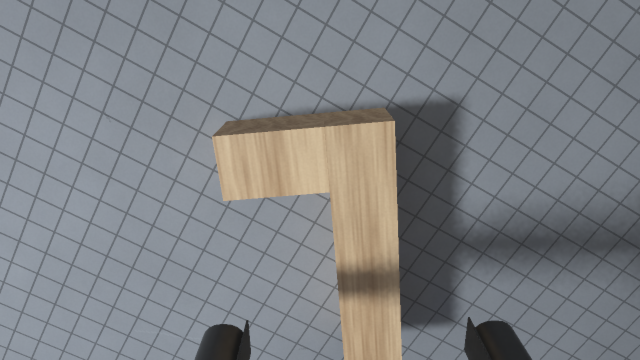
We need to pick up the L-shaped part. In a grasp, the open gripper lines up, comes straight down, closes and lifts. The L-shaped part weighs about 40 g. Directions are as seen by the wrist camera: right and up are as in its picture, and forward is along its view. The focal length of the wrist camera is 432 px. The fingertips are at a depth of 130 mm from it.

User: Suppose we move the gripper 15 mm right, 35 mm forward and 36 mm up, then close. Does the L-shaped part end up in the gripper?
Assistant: Yes
